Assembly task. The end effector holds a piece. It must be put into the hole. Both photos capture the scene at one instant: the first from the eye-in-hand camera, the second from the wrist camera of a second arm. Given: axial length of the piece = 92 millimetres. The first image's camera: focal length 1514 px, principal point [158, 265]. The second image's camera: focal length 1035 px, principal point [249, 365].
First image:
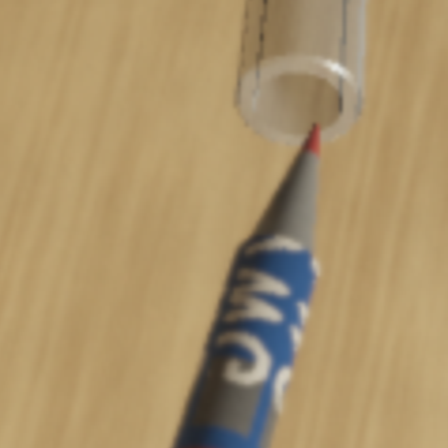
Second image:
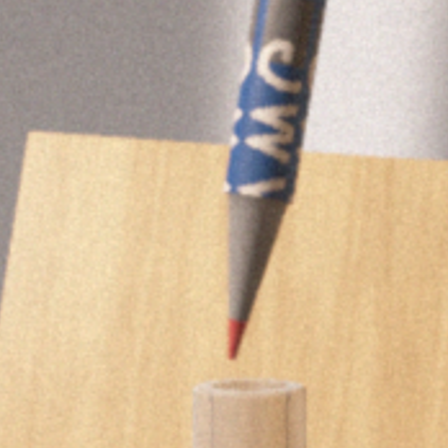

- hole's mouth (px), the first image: [298, 104]
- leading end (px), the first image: [316, 126]
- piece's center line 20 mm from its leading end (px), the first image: [265, 299]
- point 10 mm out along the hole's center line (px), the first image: [292, 186]
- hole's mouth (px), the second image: [249, 385]
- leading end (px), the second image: [231, 360]
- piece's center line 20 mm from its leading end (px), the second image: [264, 159]
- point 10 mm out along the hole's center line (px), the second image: [249, 285]
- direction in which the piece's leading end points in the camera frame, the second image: [-0.16, 0.98, 0.09]
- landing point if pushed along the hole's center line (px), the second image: [231, 385]
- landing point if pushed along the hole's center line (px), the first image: [318, 106]

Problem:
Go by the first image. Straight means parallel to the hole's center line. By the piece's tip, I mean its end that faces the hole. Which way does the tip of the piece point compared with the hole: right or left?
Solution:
Right

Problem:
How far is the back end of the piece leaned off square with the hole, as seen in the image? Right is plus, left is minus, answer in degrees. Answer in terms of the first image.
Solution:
-9.5°
